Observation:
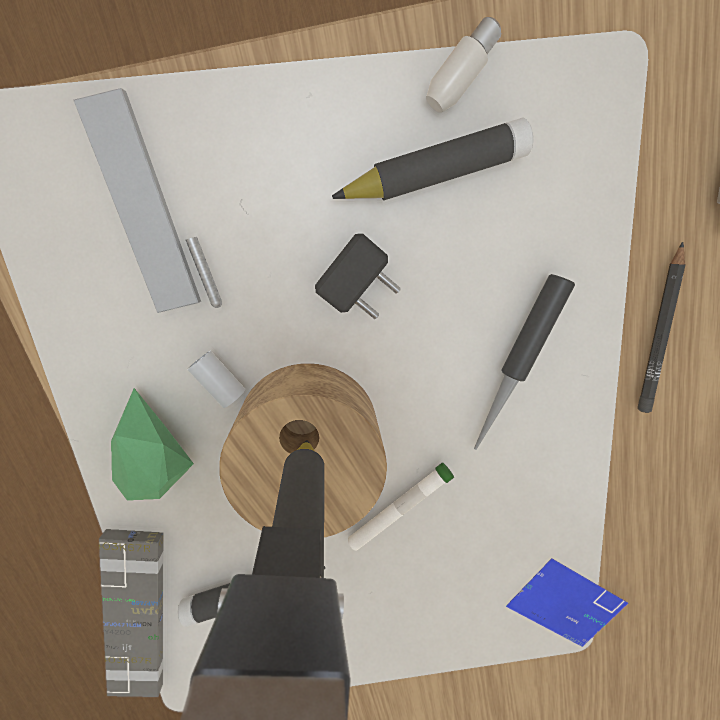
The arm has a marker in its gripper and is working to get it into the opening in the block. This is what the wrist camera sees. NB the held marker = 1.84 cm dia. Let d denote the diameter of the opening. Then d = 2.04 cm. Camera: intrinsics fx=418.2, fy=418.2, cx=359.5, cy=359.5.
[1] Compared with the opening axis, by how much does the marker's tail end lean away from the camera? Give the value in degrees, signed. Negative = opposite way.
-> -2

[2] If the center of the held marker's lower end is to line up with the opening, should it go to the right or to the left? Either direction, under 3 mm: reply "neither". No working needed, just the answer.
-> Left

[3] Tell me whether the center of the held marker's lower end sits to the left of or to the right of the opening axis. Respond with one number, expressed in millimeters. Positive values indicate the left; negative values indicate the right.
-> -4.0

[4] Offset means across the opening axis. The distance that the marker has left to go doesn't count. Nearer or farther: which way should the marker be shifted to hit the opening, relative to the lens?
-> Nearer

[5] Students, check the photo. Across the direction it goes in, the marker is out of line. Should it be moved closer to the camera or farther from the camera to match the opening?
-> Closer
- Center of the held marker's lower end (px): [306, 441]
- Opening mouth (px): [299, 438]
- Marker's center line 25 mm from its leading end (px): [304, 466]
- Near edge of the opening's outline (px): [301, 420]
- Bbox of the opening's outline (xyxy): [279, 420, 319, 455]
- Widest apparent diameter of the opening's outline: 40 px
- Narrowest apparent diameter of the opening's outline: 35 px
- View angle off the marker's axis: 26°
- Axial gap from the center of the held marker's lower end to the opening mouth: 0.2 mm
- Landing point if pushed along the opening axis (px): [306, 441]
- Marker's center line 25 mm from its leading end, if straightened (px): [304, 468]
